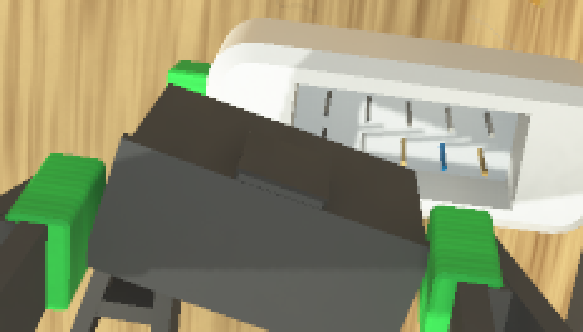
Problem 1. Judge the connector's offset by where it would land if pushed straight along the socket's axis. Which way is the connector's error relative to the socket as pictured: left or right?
Left

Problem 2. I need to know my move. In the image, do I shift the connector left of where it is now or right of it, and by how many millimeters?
Right of it, 17.3 mm

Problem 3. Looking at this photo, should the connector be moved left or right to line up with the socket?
It should be moved right.

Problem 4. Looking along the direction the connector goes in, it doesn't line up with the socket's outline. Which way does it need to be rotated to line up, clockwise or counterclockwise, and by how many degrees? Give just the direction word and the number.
counterclockwise 13.0

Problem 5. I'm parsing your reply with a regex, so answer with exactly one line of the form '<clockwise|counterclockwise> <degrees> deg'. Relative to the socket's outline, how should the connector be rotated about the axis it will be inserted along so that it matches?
counterclockwise 13.0 deg

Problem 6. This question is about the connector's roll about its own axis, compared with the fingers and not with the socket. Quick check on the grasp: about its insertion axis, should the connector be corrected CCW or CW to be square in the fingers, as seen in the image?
CCW

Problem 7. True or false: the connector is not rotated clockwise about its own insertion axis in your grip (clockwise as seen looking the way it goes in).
False

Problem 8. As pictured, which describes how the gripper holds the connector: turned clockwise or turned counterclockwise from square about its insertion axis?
It's held turned clockwise from square.

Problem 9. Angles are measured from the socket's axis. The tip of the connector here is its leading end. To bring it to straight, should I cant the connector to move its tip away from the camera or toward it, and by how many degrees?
Tip toward the camera, 5.0°

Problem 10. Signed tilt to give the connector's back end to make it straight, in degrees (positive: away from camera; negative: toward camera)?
+5.0°

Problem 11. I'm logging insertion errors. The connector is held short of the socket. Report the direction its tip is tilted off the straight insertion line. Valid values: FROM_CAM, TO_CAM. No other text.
FROM_CAM

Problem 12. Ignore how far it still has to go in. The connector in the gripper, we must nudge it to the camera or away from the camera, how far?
Away from the camera, 0.9 mm.
